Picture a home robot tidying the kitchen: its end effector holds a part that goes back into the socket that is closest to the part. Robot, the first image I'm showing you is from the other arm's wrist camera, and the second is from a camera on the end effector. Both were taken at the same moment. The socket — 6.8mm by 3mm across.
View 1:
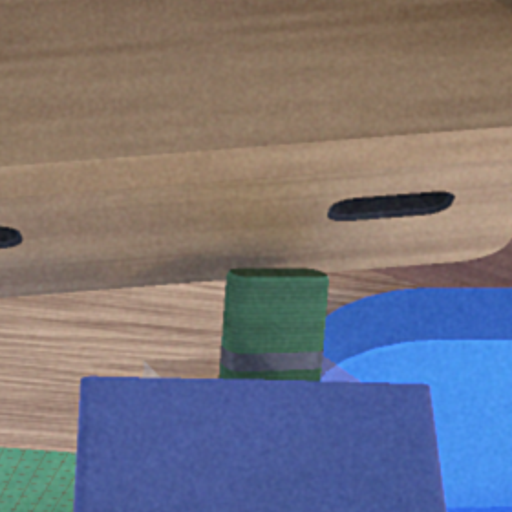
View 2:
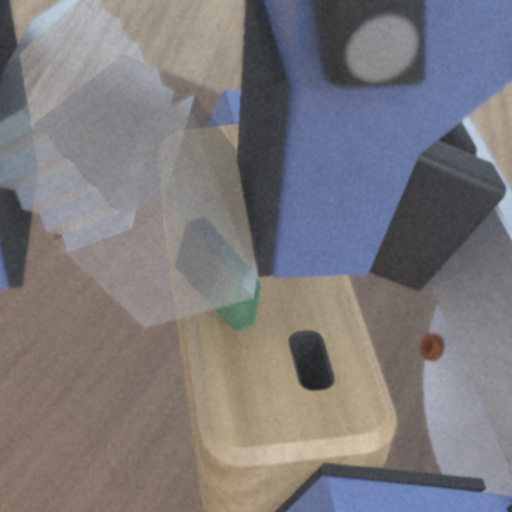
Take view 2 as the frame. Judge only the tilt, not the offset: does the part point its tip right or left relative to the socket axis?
right

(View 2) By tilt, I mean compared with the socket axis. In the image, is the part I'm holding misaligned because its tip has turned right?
Yes

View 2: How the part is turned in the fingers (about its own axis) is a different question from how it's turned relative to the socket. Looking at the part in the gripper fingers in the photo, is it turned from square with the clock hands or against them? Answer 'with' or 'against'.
with

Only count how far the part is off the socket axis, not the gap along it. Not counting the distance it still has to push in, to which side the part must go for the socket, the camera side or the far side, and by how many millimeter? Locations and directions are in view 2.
To the camera side, 4.9 mm.

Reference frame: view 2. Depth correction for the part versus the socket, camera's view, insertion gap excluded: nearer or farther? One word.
nearer

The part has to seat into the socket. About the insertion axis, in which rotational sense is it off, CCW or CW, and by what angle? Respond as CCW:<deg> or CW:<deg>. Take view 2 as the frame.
CW:18

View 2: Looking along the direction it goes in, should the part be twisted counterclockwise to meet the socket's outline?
Yes.
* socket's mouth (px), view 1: [390, 206]
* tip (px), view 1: [278, 272]
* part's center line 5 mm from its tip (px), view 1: [272, 348]
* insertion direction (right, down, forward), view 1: [-0.07, -0.91, 0.40]
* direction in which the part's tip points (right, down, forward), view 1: [0.06, -0.99, -0.15]
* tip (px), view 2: [247, 305]
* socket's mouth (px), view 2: [311, 359]
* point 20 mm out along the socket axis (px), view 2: [334, 215]
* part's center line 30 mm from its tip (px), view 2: [58, 94]
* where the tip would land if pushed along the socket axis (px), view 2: [247, 315]
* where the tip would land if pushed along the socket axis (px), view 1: [275, 247]

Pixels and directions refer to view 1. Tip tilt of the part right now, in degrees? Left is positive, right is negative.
-13°
